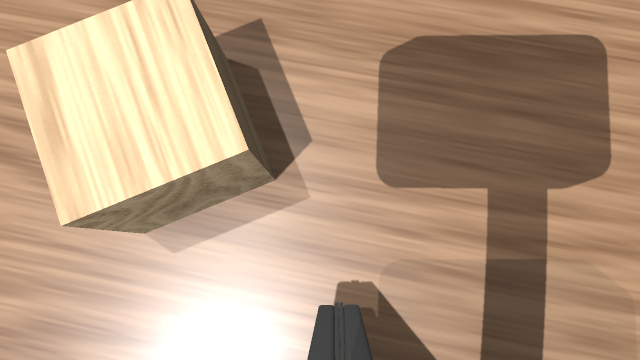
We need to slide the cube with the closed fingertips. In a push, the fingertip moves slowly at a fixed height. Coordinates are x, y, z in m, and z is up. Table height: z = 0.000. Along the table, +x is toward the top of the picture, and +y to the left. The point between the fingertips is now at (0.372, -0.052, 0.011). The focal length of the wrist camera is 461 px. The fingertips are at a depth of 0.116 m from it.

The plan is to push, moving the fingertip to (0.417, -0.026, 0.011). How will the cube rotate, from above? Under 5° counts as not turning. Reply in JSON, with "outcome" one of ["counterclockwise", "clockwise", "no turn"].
{"outcome": "counterclockwise"}
